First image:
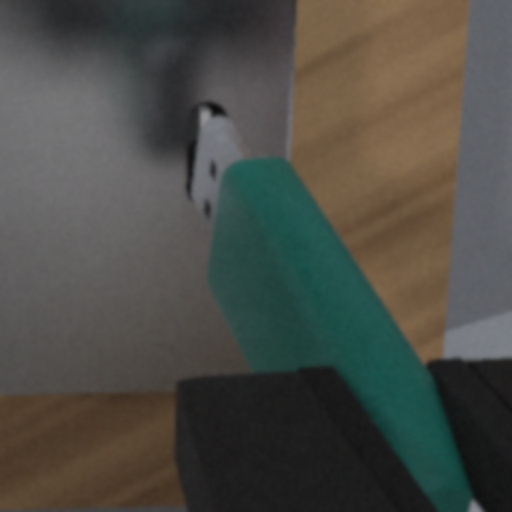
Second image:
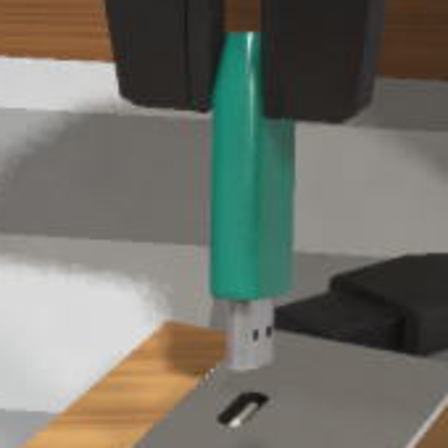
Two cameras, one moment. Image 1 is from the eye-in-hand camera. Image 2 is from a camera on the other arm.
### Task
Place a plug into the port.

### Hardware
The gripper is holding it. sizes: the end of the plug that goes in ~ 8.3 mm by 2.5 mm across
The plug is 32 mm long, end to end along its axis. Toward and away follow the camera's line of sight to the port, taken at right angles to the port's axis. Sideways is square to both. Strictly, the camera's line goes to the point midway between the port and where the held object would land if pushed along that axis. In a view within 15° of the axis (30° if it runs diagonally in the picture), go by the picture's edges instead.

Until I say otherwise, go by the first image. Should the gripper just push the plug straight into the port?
Not yet. Tilt the plug's rear end 17° toward the camera, pivoting on its tip. Move the plug 3 mm away from the camera. Then push it straight in.
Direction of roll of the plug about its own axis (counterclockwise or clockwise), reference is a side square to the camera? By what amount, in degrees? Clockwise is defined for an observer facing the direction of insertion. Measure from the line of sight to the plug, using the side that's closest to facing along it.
Clockwise, 29°
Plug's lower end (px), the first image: (210, 159)
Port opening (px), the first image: (206, 154)
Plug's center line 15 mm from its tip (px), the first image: (294, 304)
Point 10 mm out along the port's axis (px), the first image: (241, 211)
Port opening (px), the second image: (242, 408)
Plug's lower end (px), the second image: (249, 365)
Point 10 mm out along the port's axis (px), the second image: (247, 317)
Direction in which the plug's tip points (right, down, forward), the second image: [-0.01, 0.98, 0.19]
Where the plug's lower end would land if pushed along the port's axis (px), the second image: (246, 419)
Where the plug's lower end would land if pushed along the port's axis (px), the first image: (191, 128)
